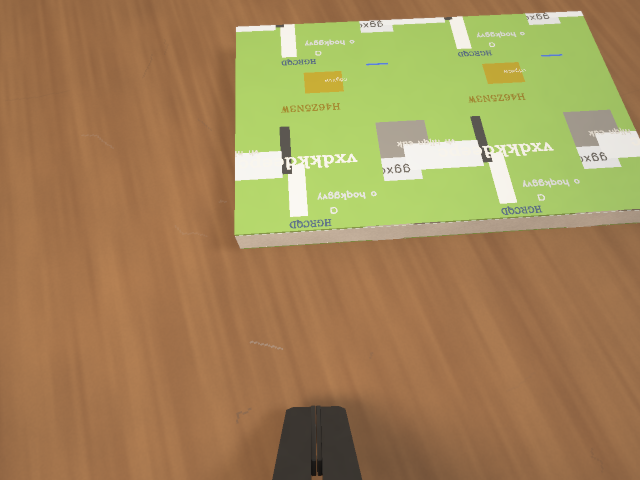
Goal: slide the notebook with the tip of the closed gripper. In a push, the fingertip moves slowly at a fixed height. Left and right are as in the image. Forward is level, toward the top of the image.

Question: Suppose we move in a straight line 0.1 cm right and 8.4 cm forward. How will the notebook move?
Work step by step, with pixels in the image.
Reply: The push goes from [315, 413] to [319, 177].
In the image, it goes mostly up.
The center of mass is at [427, 118]. Projected to the push's height, it's at [426, 122].
The push's line passes left of the center of mass.
Pushing up, left of the center of mass, turns it clockwise.
Answer: It slides, and turns clockwise by about 10° (seen from above).
